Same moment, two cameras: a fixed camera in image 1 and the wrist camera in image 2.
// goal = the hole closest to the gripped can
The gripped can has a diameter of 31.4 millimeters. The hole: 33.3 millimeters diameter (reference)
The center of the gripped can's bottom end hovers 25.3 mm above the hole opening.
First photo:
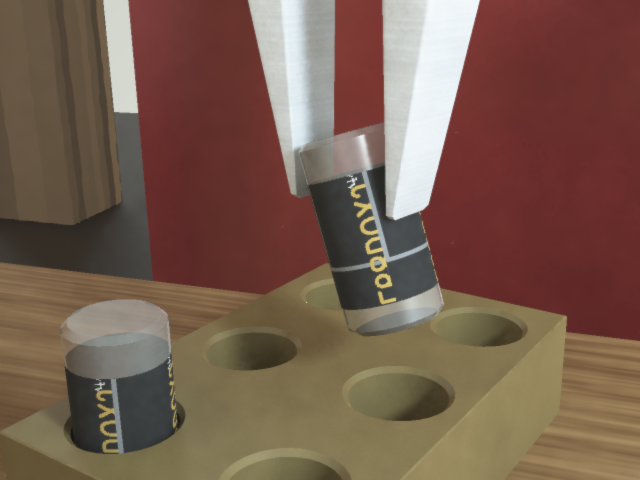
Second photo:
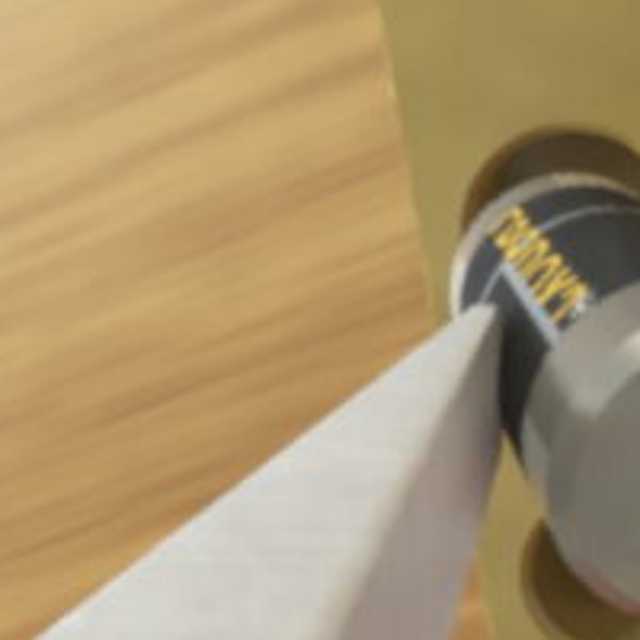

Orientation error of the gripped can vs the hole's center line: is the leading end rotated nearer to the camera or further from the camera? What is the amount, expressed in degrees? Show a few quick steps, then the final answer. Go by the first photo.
If it were straight, the gripped can would be seen about 66° from end-on
It's seen about 77° from end-on
Its rear end leans 77 - 66 = 11° further from the camera, so its leading end points nearer to the camera
So: 11 degrees nearer
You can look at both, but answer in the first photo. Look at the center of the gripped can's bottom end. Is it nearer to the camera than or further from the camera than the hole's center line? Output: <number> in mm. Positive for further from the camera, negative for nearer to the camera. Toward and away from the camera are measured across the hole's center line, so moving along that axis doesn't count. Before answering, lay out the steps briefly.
The first photo: leading end at (396, 321), hole at (398, 391)
The second photo: leading end at (562, 280), hole at (575, 235)
Let g be the gap along the axis, d the offset away from the first photo's camera, and s the offset to the right in the first photo
s ≈ -0.7 mm
In the first photo it looks 21.9 mm out along the axis: 0.88 g + 0.48 d = 21.9
In the second photo it looks -0.1 mm across the axis (right is positive): 0.8 d - 0.61 s = -0.1
Solving: g = 25.2 mm, d = -0.7 mm
So: -0.7
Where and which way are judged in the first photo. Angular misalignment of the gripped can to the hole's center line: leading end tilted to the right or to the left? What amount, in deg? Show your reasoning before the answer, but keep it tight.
Leading end at (396, 321)
50 mm back along its center line: (355, 168)
If it were straight, that would be at (398, 167)
The difference has a component of 43.9 px to the left
At about 3.3 px/mm, that's 43.9 / 3.3 = 13.3 mm
Its rear end leans asin(13.3 / 50) = 15° that way, so its leading end points to the right
So: 15 degrees right
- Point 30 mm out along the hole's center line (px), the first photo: (399, 306)
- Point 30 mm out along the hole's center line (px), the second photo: (557, 298)
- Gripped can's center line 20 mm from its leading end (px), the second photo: (600, 328)
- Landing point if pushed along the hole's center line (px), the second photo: (576, 229)
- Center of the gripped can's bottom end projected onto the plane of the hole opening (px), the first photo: (395, 392)
